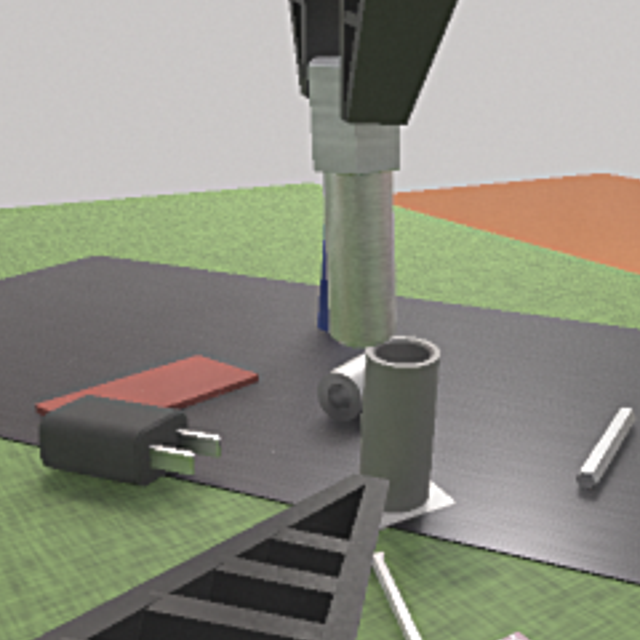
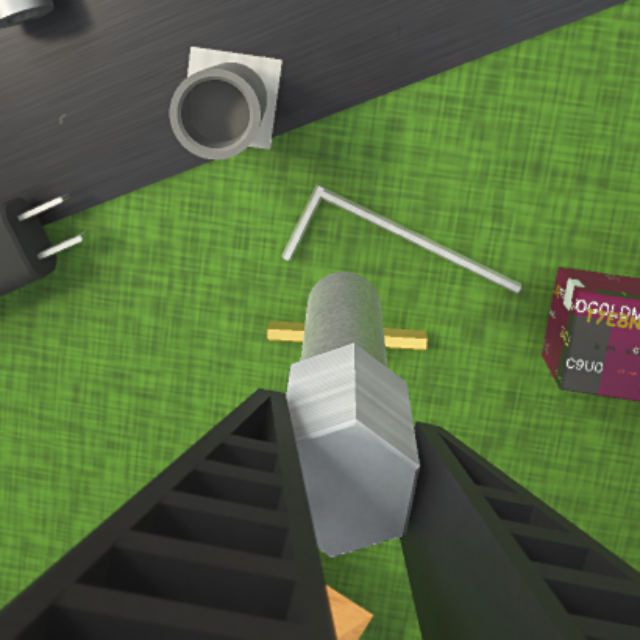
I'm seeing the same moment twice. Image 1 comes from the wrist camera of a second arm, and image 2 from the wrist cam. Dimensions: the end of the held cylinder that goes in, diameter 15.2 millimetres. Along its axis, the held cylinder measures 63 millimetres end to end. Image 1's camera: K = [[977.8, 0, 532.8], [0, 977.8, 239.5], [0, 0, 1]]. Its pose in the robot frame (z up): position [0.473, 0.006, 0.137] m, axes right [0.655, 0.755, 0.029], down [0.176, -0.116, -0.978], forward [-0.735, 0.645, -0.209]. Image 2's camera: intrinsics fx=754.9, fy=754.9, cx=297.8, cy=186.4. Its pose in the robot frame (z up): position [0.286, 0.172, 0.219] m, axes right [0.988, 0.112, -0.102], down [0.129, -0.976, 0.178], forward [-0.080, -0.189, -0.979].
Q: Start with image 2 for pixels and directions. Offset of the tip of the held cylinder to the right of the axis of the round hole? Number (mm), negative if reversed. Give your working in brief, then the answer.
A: Tip at (344, 302), round hole at (215, 114)
Gap along the axis ≈ 23.3 mm
Pushed straight in, it lands at (337, 269)
Its miss has a component of 121.6 px to the right
Scale that way ≈ 4.23 px/mm
Offset = 121.6 / 4.23 = 28.7 mm
So: 28.7

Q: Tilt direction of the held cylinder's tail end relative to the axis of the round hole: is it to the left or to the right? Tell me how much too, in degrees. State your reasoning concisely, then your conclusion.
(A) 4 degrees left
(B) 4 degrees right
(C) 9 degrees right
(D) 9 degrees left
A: Tip at (344, 302)
50 mm back along its center line: (343, 435)
If it were straight, that would be at (366, 420)
The difference has a component of 23.0 px to the left
At about 6.81 px/mm, that's 23.0 / 6.81 = 3.4 mm
Its tail end leans asin(3.4 / 50) = 4° that way, so its tip points to the right
So: A

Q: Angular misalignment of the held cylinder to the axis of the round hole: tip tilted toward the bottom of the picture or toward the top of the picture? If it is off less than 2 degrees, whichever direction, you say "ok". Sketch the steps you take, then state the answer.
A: Tip at (344, 302)
50 mm back along its center line: (343, 435)
If it were straight, that would be at (366, 420)
The difference has a component of 15.6 px toward the bottom of the picture
At about 6.26 px/mm, that's 15.6 / 6.26 = 2.5 mm
Its tail end leans asin(2.5 / 50) = 3° that way, so its tip points toward the top of the picture
So: Up

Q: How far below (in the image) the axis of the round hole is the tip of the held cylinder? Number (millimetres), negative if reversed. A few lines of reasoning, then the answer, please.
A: Tip at (344, 302), round hole at (215, 114)
Gap along the axis ≈ 23.3 mm
Pushed straight in, it lands at (337, 269)
Its miss has a component of 154.7 px toward the bottom of the picture
Scale that way ≈ 4.14 px/mm
Offset = 154.7 / 4.14 = 37.4 mm
So: 37.4
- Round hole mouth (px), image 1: (403, 351)
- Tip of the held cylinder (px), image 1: (363, 338)
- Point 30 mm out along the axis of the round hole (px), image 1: (409, 250)
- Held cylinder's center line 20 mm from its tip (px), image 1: (360, 255)
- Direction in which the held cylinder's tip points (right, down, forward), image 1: [-0.01, 0.96, 0.28]
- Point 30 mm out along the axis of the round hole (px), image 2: (199, 130)
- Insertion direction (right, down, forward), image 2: [-0.01, -0.19, 0.98]
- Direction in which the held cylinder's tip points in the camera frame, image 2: [0.06, -0.24, 0.97]
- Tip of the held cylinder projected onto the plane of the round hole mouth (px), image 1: (359, 428)

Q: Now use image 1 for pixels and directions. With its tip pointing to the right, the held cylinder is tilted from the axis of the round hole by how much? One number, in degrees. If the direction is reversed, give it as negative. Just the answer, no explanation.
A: 5

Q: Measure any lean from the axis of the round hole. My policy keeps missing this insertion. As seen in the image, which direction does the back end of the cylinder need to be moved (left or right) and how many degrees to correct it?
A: Right, 5 degrees
